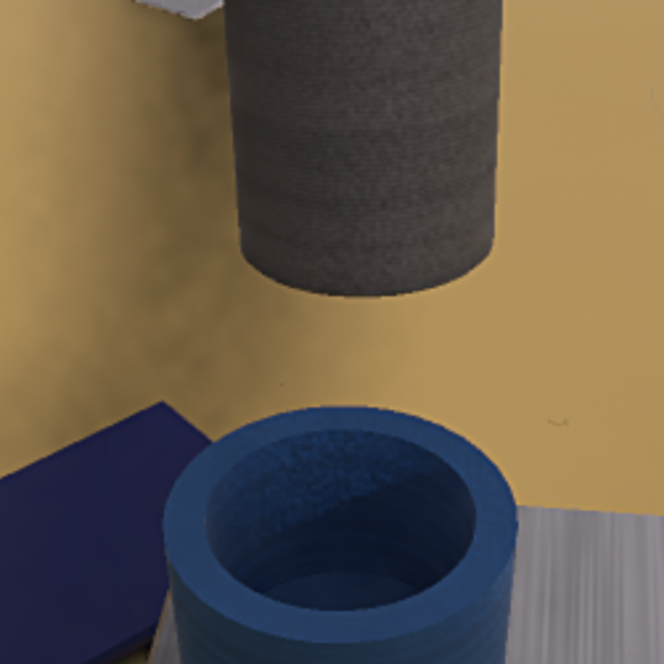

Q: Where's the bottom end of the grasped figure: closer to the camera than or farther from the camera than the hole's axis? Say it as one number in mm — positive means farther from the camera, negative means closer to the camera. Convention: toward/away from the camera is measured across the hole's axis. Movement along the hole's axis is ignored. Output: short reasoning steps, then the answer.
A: Bottom at (366, 246), hole at (340, 514)
Gap along the axis ≈ 20.5 mm
Pushed straight in, it lands at (367, 475)
Its miss has a component of 39.0 px farther from the camera
Scale that way ≈ 8.47 px/mm
Offset = 39.0 / 8.47 = 4.6 mm
=> 4.6
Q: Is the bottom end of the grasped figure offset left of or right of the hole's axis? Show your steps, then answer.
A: Bottom at (366, 246), hole at (340, 514)
Gap along the axis ≈ 20.5 mm
Pushed straight in, it lands at (367, 475)
Its miss has a component of 27.3 px right
Scale that way ≈ 12.89 px/mm
Offset = 27.3 / 12.89 = 2.1 mm
=> Right
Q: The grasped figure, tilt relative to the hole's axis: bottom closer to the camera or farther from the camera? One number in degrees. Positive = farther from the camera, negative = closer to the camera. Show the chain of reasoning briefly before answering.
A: If it were straight, the grasped figure would be seen about 58° from end-on
It's seen about 67° from end-on
Its top leans 67 - 58 = 9° farther from the camera, so its bottom points closer to the camera
=> -9
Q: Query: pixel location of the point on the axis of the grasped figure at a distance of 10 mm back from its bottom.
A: (364, 99)
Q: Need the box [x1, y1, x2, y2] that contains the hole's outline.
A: [204, 429, 476, 611]
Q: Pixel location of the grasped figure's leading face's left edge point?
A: (248, 249)
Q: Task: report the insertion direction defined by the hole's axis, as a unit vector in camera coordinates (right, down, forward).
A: [0.01, 0.69, 0.72]
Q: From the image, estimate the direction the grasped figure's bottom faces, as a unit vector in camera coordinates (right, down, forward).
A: [0.02, 0.79, 0.61]
